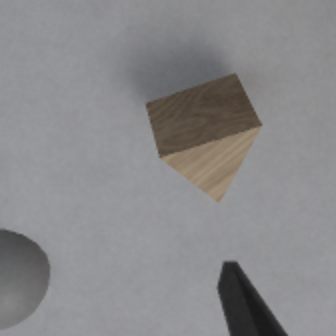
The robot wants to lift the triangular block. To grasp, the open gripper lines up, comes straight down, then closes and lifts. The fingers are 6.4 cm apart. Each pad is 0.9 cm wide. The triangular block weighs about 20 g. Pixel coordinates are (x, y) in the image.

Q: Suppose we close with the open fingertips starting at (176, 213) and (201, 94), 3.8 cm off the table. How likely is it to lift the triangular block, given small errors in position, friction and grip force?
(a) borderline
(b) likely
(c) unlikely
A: a
